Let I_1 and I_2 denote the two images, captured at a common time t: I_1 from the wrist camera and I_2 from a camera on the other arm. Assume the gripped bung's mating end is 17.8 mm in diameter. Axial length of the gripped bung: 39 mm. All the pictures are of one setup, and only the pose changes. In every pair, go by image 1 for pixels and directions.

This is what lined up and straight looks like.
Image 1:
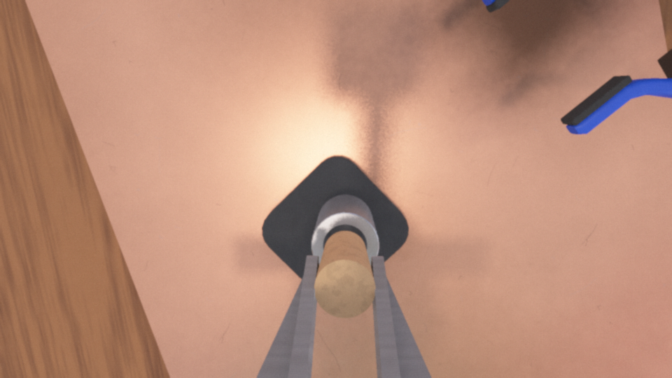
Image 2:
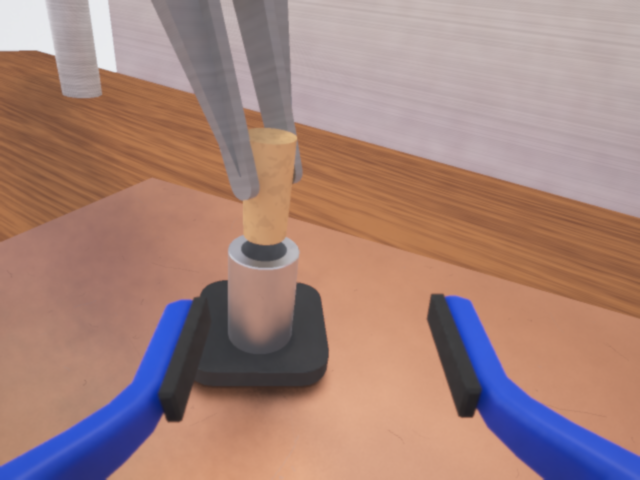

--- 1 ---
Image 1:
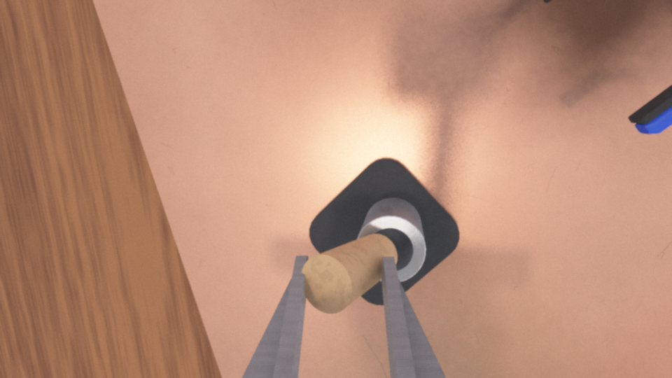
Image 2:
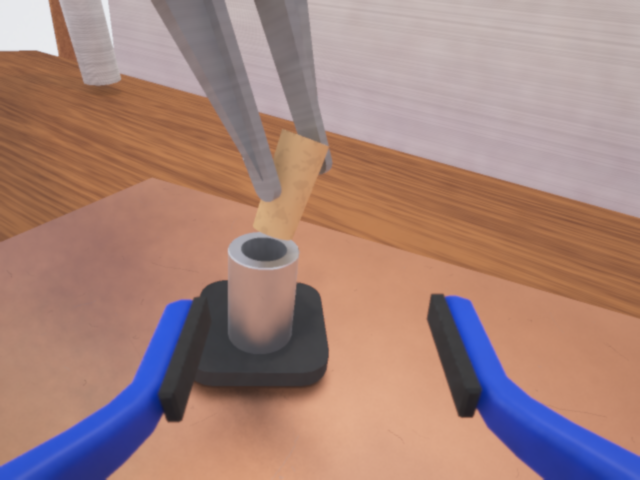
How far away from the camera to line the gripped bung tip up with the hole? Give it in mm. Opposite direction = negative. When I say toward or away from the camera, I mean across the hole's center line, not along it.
-0.9

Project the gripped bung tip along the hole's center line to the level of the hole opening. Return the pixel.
(378, 250)

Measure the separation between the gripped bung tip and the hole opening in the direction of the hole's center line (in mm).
5.9 mm

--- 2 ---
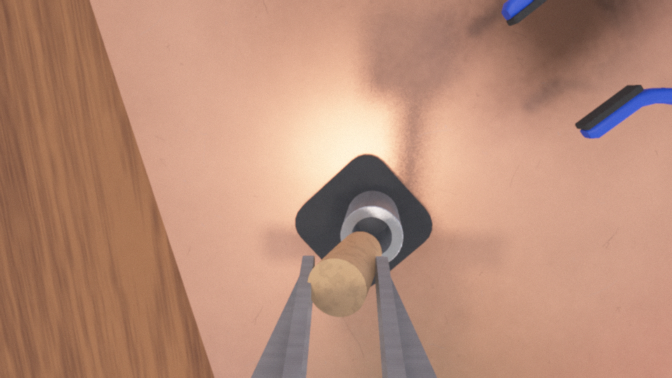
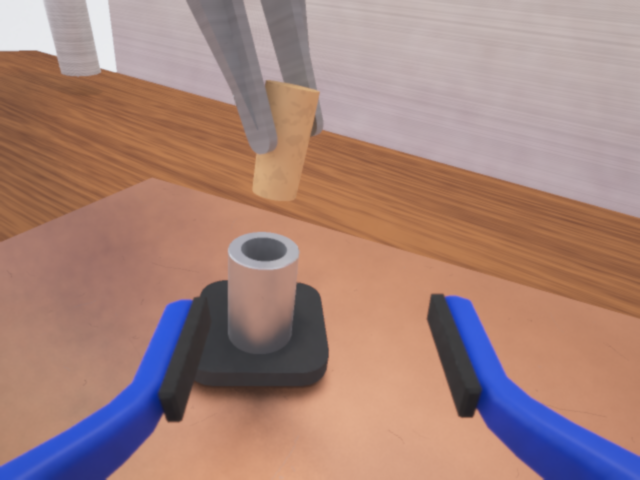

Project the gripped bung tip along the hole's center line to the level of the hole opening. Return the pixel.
(362, 236)

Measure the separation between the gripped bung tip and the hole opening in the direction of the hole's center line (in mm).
23.0 mm

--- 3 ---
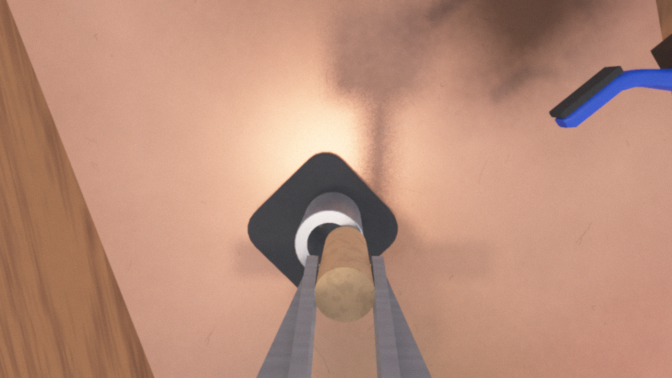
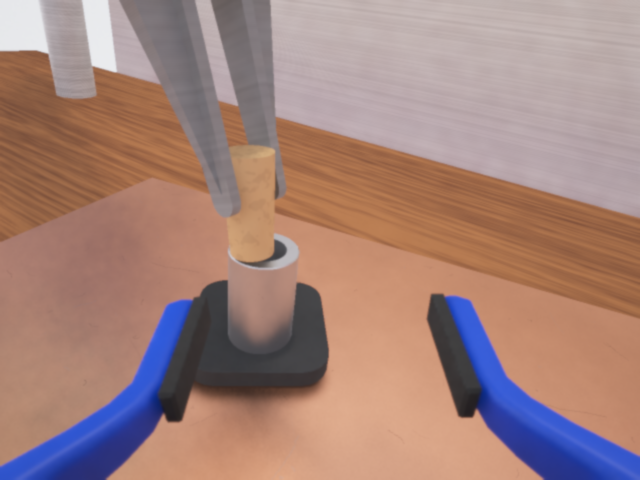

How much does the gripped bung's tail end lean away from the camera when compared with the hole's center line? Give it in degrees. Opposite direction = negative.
6.0

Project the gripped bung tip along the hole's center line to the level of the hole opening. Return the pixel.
(345, 245)

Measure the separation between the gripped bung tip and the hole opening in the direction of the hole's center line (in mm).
1.3 mm

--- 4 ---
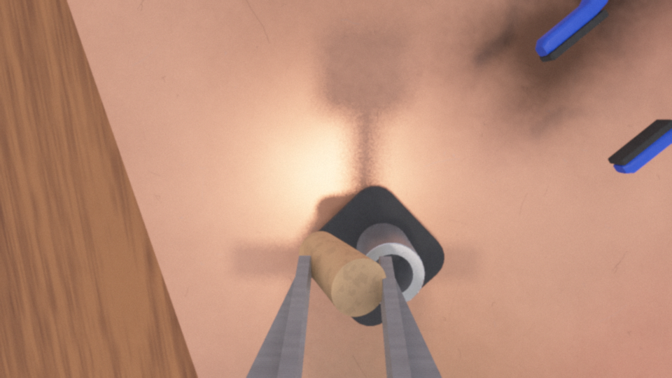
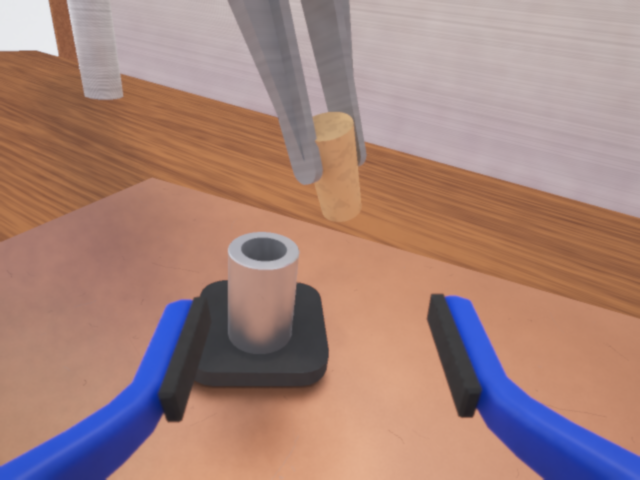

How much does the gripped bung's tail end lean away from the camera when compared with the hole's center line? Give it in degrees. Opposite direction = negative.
4.9

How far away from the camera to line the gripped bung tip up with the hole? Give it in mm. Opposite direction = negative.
16.6

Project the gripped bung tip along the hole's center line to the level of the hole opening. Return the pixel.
(321, 243)

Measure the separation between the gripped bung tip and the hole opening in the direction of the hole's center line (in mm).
14.0 mm
